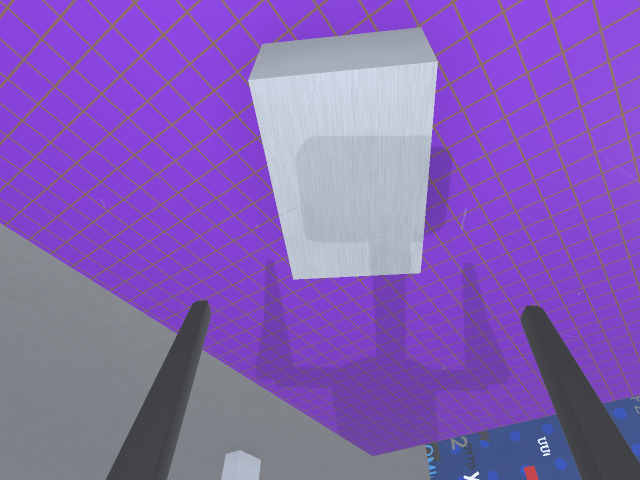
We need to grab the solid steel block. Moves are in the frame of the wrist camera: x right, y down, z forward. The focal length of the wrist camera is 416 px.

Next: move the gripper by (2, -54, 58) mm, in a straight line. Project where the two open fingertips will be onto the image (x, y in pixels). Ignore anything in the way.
(248, 168) and (465, 169)

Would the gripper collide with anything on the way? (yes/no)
no

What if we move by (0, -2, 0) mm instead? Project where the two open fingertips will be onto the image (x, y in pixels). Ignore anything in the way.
(209, 301) and (523, 306)

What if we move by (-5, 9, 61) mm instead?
(234, 306) and (448, 309)
